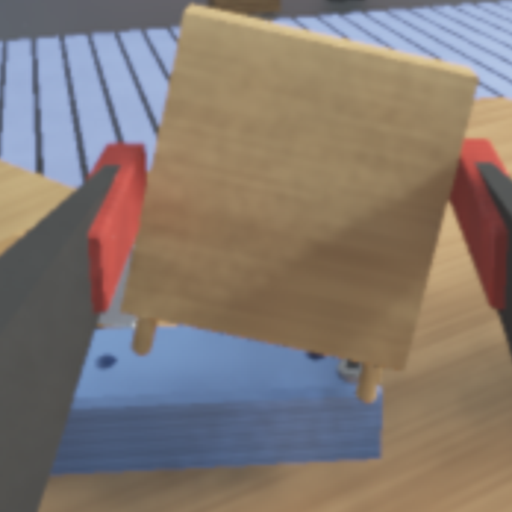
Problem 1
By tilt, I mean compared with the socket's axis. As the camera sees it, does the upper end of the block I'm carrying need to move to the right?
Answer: No
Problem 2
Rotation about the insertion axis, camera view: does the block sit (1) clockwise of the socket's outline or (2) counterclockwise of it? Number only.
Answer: 1
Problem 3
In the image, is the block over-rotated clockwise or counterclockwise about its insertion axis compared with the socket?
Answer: clockwise
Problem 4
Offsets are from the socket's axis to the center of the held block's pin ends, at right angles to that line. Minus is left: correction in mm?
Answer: -8.6 mm
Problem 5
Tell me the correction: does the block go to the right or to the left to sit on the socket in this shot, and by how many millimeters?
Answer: To the left, 8.6 millimeters
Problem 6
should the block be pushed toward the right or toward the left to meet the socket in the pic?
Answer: toward the left
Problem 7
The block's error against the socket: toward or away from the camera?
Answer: Toward
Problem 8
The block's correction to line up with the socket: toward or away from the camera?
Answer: Away
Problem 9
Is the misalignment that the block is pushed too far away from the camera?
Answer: No
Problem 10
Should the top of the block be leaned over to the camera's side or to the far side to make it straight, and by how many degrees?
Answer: To the camera's side, 4 degrees.
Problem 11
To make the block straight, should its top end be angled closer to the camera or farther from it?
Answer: It should be angled closer to the camera.
